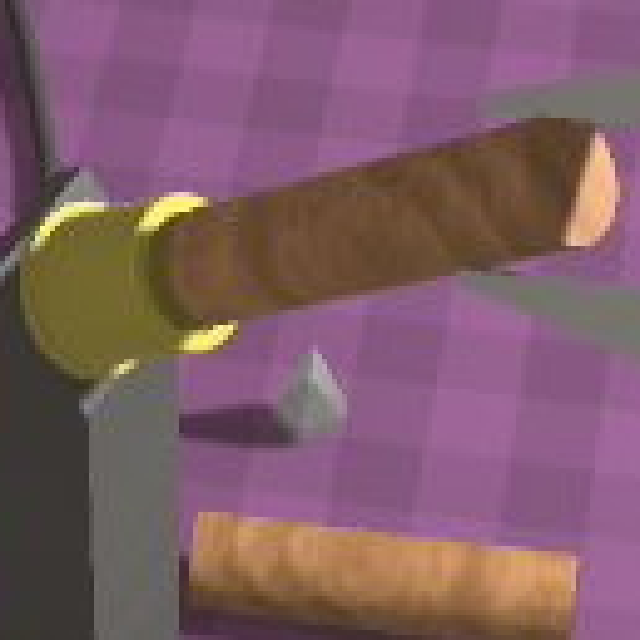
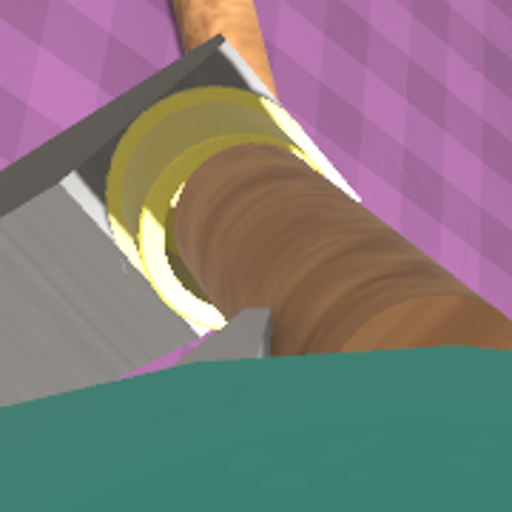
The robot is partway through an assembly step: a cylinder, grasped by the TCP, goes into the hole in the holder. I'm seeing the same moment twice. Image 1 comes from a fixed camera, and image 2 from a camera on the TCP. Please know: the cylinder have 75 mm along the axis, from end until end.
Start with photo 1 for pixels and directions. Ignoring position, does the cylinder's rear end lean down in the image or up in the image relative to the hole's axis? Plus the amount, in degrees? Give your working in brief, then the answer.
Tip at (212, 265)
50 mm back along its center line: (442, 210)
If it were straight, that would be at (448, 223)
The difference has a component of 14.0 px up in the image
At about 6.74 px/mm, that's 14.0 / 6.74 = 2.1 mm
Its rear end leans asin(2.1 / 50) = 2° that way, so its tip points down in the image
Answer: Up, 2 deg
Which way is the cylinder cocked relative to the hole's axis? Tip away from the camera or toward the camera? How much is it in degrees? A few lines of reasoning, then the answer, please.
If it were straight, the cylinder would be seen about 45° from end-on
It's seen about 44° from end-on
Its rear end leans 45 - 44 = 1° toward the camera, so its tip points away from the camera
Answer: Away, 1 deg
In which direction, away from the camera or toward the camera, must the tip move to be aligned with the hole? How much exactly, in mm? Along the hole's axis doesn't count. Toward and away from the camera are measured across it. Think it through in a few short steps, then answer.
Photo 1: tip at (212, 265), hole at (191, 272)
Photo 2: tip at (253, 221), hole at (241, 234)
Let g be the gap along the axis, d the offset away from photo 1's camera, and s the offset downward in photo 1
s ≈ -0.5 mm
In photo 1 it looks 3.6 mm out along the axis: 0.71 g + 0.71 d = 3.6
In photo 2 it looks -0.6 mm out along the axis: 0.29 g + 0.87 d - 0.39 s = -0.6
Solving: g = 9.0 mm, d = -3.9 mm
Answer: Away, 3.9 mm
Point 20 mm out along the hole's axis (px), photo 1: (278, 256)
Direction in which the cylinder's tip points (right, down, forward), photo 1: [-0.65, 0.07, 0.76]
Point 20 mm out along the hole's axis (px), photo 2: (268, 275)
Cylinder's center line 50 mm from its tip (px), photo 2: (356, 329)
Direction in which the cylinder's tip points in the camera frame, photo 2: [-0.28, -0.25, 0.93]
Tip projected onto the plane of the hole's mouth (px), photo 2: (241, 205)
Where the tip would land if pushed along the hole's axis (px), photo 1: (174, 272)
